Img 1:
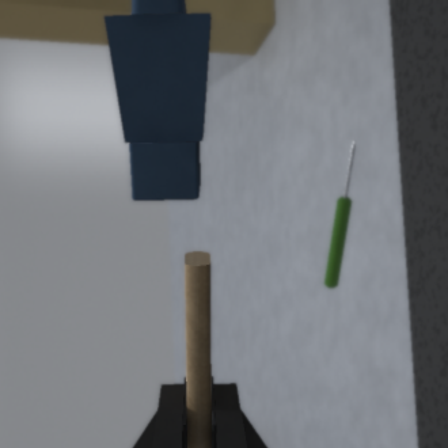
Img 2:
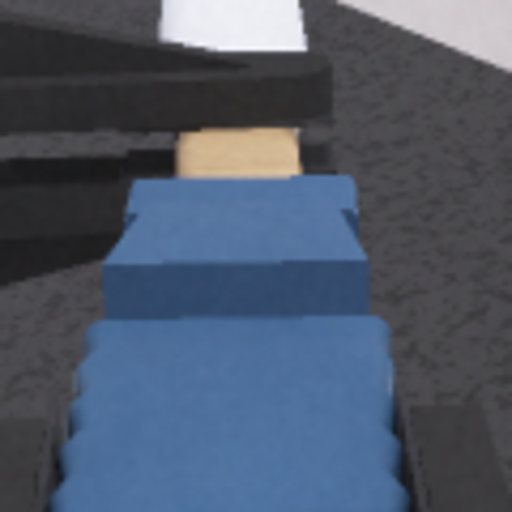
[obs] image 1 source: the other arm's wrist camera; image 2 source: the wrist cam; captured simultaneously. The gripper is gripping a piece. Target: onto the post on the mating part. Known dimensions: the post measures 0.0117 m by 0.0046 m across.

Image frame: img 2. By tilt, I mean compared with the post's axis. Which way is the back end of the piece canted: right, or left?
It's canted left.

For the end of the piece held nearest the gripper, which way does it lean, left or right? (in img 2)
left

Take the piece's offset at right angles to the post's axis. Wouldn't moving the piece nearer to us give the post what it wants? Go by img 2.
No

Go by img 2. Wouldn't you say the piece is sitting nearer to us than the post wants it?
Yes
